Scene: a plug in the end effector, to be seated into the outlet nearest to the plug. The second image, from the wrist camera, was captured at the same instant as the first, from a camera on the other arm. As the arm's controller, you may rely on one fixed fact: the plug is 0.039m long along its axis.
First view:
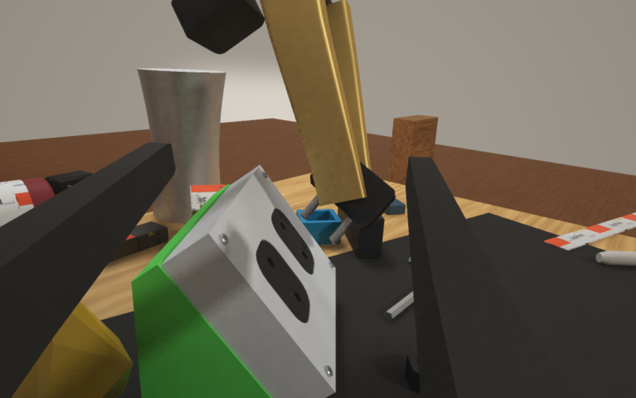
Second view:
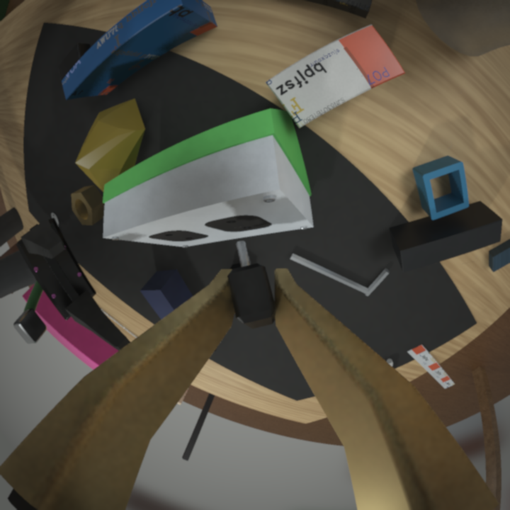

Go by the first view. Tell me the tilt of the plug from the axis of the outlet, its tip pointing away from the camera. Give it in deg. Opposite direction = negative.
-11
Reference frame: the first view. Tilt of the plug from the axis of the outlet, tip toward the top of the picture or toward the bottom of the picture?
Down
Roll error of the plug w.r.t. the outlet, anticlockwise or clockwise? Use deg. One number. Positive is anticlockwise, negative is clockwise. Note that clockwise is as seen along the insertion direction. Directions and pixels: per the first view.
-21
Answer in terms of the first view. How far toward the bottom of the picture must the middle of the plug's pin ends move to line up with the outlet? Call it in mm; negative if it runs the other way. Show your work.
Tip at [317, 229], outlet at [293, 240]
Gap along the axis ≈ 13.2 mm
Pushed straight in, it lands at [295, 243]
Its miss has a component of 3.1 px toward the bottom of the picture
Scale that way ≈ 1.98 px/mm
Offset = 3.1 / 1.98 = 1.6 mm
Answer: -1.6
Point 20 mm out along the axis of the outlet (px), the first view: [326, 219]
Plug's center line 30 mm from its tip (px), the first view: [356, 184]
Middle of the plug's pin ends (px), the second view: [243, 249]
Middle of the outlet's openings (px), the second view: [240, 224]
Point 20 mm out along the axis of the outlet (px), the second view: [242, 262]
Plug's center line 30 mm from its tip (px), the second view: [256, 305]
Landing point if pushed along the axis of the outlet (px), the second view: [241, 225]
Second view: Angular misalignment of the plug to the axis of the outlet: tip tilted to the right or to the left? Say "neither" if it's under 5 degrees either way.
Left
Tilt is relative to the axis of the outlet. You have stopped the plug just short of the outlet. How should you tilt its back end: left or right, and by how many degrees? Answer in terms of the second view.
Left, 8°
